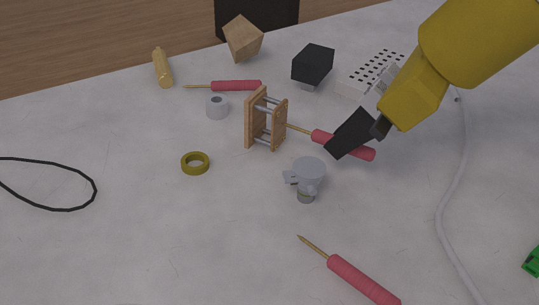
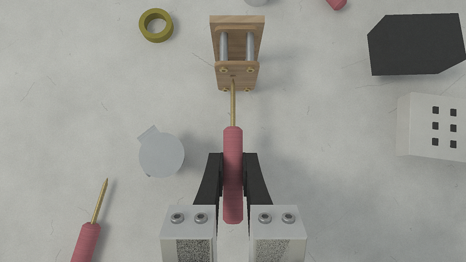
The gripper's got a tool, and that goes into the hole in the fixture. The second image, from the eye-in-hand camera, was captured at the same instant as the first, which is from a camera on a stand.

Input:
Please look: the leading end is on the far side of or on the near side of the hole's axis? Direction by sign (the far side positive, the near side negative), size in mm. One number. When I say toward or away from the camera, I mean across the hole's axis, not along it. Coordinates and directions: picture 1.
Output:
0.0

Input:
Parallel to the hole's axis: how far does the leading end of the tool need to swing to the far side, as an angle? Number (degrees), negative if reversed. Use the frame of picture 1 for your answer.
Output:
0

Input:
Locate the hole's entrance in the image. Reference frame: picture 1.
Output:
(279, 122)

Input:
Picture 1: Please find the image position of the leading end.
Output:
(280, 122)

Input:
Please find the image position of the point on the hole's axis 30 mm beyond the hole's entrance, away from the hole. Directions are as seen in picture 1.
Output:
(309, 133)

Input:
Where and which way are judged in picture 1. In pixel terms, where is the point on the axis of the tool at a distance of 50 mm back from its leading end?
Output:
(332, 141)

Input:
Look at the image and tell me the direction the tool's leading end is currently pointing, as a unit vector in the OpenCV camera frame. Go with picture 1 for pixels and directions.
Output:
[-0.87, -0.34, 0.36]

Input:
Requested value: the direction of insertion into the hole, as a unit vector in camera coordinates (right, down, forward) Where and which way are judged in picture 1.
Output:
[-0.87, -0.34, 0.36]

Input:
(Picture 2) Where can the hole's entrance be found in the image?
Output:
(233, 76)

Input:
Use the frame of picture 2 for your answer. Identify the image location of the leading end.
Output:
(233, 78)

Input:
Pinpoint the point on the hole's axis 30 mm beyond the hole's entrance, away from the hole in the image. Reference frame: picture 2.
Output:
(233, 122)

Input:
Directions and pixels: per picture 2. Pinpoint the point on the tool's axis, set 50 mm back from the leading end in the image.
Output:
(233, 157)

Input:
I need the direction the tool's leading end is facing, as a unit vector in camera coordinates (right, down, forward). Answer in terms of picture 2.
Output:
[0.00, -0.99, 0.17]

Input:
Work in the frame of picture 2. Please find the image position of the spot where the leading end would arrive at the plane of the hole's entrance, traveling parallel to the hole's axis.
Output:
(233, 76)

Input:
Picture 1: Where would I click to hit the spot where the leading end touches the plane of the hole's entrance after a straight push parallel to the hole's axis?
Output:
(279, 122)
